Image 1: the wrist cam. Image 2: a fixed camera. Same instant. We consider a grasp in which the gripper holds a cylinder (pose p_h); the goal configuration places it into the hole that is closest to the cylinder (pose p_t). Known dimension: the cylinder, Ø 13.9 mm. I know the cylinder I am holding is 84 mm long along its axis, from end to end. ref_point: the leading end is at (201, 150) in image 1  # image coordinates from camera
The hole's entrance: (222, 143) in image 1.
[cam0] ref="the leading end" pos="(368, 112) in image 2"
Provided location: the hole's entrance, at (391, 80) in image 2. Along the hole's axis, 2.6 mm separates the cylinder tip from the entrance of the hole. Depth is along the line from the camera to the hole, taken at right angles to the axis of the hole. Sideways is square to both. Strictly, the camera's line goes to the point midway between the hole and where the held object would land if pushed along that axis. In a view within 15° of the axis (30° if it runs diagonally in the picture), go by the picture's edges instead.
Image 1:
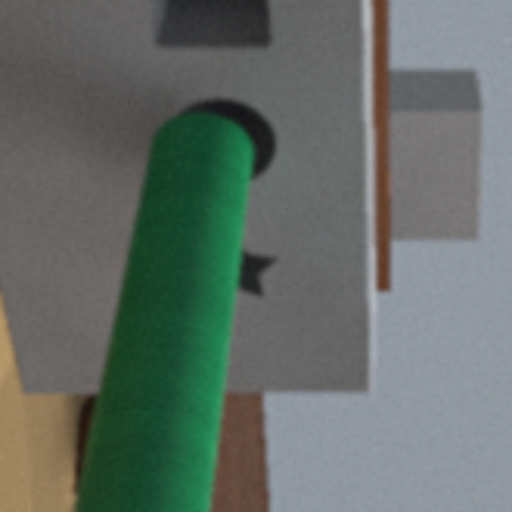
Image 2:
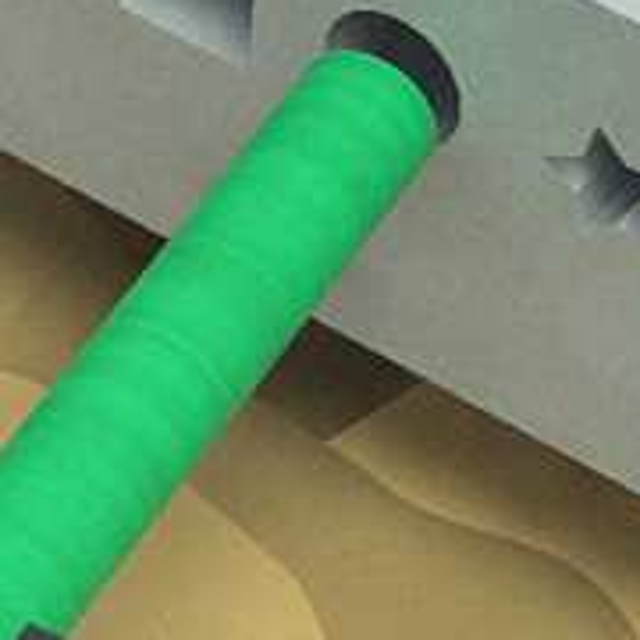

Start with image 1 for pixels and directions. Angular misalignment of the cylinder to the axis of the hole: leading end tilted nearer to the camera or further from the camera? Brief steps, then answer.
If it were straight, the cylinder would be seen about 37° from end-on
It's seen about 44° from end-on
Its tail end leans 44 - 37 = 7° further from the camera, so its leading end points nearer to the camera
Final answer: Nearer
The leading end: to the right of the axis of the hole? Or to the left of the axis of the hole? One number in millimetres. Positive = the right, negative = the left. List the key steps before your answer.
Leading end at (201, 150), hole at (222, 143)
Gap along the axis ≈ 2.6 mm
Pushed straight in, it lands at (204, 139)
Its miss has a component of 18.3 px to the left
Scale that way ≈ 7.28 px/mm
Offset = 18.3 / 7.28 = 2.5 mm
Final answer: -2.5
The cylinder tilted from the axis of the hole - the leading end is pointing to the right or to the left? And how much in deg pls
1° left
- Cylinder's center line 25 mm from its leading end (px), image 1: (178, 291)
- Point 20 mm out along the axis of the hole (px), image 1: (204, 237)
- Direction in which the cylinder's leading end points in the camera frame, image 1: [-0.01, -0.65, 0.76]
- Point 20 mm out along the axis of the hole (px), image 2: (266, 201)
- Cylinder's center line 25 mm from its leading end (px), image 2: (238, 279)
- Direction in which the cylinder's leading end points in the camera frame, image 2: [0.52, -0.65, 0.56]
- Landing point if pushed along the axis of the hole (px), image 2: (384, 97)
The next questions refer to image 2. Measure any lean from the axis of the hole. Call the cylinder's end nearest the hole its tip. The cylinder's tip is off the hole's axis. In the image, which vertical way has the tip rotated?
Up
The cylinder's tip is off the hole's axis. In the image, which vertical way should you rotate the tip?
Down
